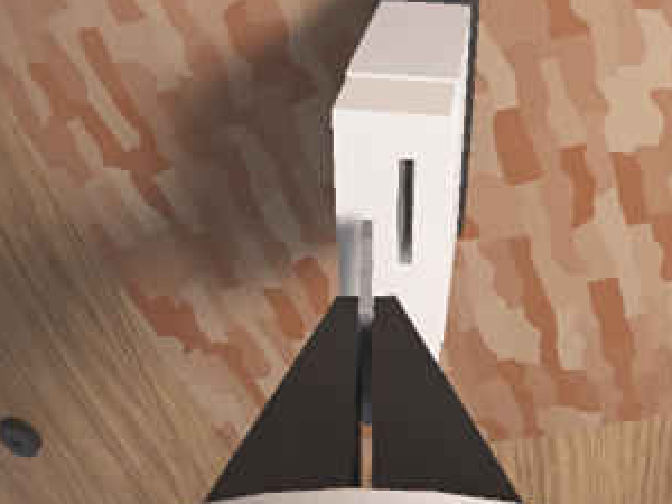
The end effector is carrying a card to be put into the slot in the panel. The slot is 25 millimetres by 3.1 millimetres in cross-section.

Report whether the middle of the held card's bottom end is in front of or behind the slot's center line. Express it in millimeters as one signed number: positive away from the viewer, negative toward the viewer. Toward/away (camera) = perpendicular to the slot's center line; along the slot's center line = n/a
12.2

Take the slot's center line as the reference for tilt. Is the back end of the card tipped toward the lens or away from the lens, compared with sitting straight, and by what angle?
Toward the lens, 10°

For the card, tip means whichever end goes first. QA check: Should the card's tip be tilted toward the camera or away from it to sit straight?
The tip should be tilted 10° toward the camera.

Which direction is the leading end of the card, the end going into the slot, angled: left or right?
left

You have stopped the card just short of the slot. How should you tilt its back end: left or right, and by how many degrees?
Left, 7°
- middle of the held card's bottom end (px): [368, 273]
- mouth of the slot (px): [404, 215]
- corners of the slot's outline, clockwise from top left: [397, 159], [413, 160], [410, 267], [395, 265]
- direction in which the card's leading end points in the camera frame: [-0.02, -0.48, 0.88]
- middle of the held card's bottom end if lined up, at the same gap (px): [401, 230]
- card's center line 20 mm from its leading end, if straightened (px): [350, 341]
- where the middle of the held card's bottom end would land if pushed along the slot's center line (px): [372, 258]
